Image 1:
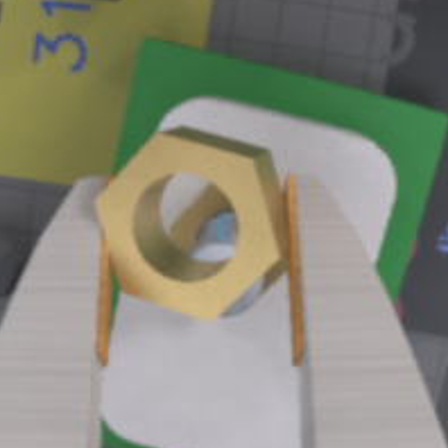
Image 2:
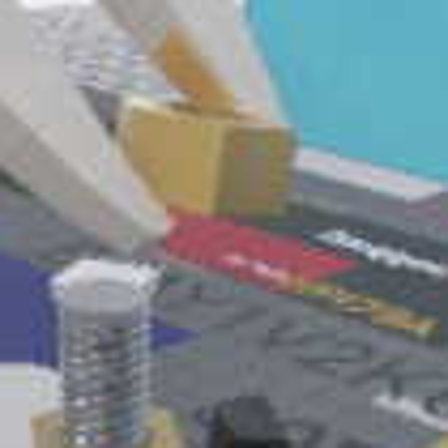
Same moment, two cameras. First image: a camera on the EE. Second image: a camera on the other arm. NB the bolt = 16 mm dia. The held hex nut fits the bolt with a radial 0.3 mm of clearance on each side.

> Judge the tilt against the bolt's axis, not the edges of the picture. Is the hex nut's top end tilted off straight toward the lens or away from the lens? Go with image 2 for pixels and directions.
Away from the lens, 7.1 degrees.
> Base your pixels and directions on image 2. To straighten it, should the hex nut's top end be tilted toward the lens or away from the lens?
Toward the lens, 7.1 degrees.
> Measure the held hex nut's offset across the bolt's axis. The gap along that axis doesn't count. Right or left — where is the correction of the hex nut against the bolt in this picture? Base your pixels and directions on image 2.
Left
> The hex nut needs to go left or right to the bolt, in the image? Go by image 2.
Left
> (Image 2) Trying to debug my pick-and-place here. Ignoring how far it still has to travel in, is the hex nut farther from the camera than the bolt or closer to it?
Closer
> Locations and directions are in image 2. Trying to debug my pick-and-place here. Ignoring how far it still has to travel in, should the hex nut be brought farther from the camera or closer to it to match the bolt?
Farther
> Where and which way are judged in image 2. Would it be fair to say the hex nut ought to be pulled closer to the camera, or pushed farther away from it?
pushed
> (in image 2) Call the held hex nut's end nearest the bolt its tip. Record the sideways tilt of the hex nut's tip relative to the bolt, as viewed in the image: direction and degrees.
Left, 7.2°
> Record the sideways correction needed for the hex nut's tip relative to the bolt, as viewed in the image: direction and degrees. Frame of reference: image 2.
Right, 7.2°
